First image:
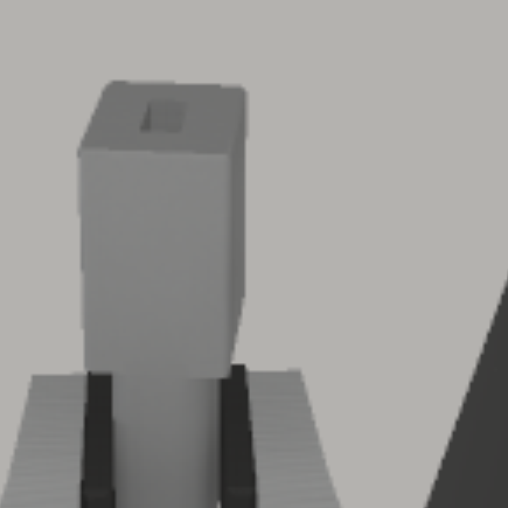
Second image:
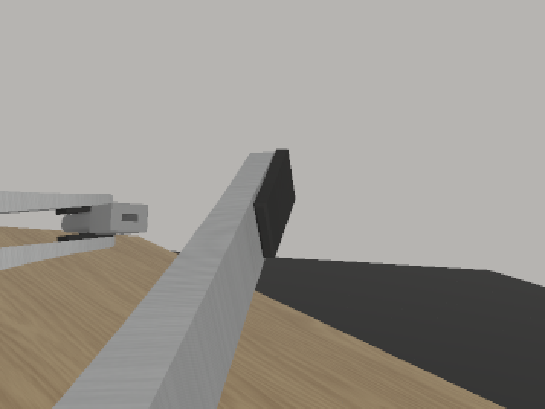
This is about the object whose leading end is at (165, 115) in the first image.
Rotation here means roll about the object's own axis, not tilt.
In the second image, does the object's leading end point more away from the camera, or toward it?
Toward
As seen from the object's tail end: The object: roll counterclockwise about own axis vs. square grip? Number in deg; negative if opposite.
+7
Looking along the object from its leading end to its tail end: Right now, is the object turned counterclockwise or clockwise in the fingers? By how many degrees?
Clockwise, 7°
